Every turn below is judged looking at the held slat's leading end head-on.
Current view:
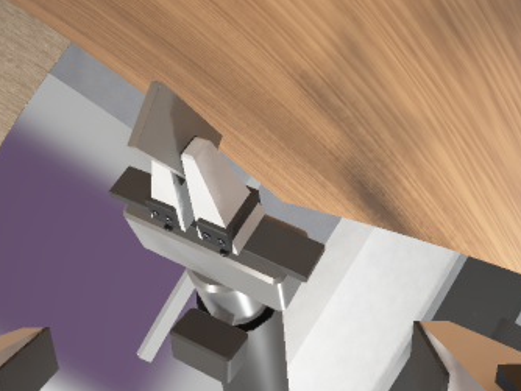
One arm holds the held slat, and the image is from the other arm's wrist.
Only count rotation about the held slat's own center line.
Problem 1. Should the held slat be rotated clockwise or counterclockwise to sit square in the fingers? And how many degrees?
7° clockwise

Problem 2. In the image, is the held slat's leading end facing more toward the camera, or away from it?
toward
